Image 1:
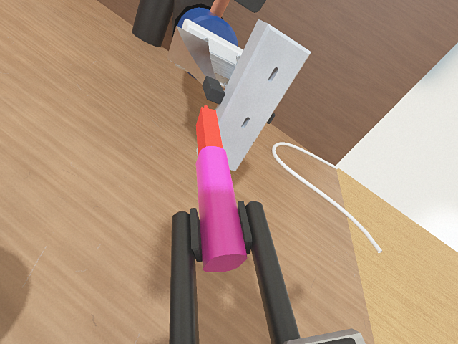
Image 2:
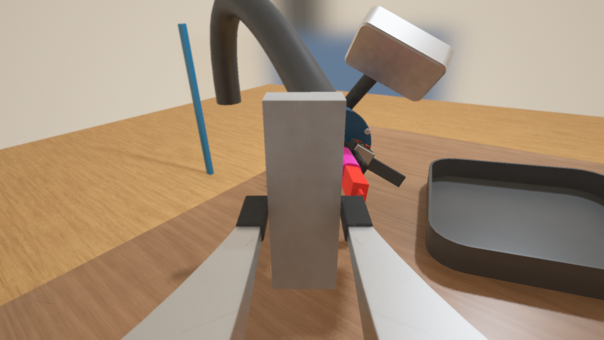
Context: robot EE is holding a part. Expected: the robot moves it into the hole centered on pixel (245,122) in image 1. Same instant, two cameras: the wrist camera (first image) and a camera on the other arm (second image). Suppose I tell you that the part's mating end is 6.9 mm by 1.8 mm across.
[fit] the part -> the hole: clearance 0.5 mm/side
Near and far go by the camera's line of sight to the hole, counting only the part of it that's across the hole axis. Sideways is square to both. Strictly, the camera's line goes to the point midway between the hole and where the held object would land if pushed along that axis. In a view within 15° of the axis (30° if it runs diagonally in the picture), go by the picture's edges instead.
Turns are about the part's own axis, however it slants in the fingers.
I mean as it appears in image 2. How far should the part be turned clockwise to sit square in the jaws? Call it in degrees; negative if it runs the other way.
22

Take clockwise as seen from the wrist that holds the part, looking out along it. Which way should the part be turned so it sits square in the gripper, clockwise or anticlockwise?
Anticlockwise

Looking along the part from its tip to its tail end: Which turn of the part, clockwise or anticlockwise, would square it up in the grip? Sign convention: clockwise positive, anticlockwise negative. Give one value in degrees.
22

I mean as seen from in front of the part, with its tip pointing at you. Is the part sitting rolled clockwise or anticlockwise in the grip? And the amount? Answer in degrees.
Anticlockwise, 22°
